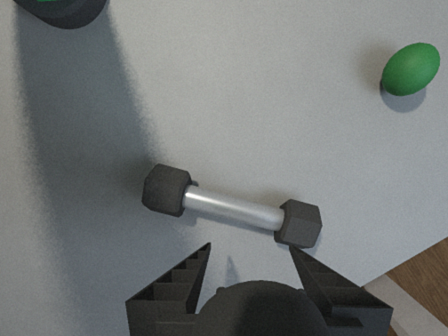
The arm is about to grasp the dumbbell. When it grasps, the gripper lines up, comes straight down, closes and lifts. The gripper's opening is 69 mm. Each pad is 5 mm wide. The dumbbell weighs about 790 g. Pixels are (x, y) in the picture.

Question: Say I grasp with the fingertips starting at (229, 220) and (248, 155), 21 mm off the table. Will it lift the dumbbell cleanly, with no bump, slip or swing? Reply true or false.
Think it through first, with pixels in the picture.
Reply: Way in: clear.
The fingers overlap it by 12 mm from their tips.
Width at the pads: 23 mm
Once gripped, the pads press on it head-on.
Weight: about 790 g
Center of mass: (233, 208), 1 mm horizontally from the middle of where it's gripped
The pads can hold that.
Answer: true
